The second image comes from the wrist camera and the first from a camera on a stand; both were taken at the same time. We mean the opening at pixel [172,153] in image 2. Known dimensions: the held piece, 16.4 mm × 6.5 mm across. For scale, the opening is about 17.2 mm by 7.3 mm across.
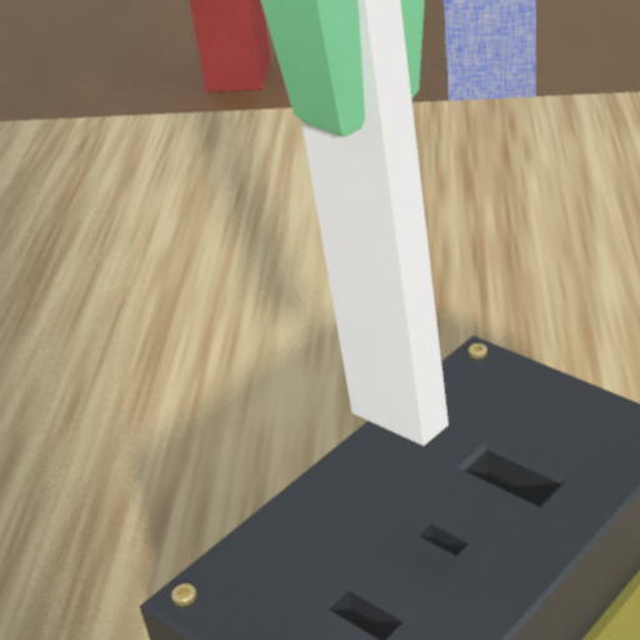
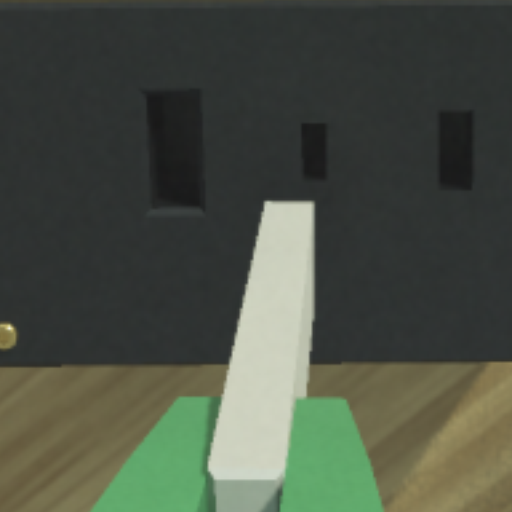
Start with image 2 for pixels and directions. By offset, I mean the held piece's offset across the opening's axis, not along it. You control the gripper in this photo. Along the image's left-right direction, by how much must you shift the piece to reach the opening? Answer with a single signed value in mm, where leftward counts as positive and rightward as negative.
+18.3 mm

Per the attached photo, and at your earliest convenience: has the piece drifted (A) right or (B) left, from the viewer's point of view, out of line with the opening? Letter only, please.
A

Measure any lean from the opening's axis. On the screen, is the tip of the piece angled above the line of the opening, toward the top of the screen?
Yes

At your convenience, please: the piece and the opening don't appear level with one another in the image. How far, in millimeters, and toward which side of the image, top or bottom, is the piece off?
Toward the bottom, 10.4 mm
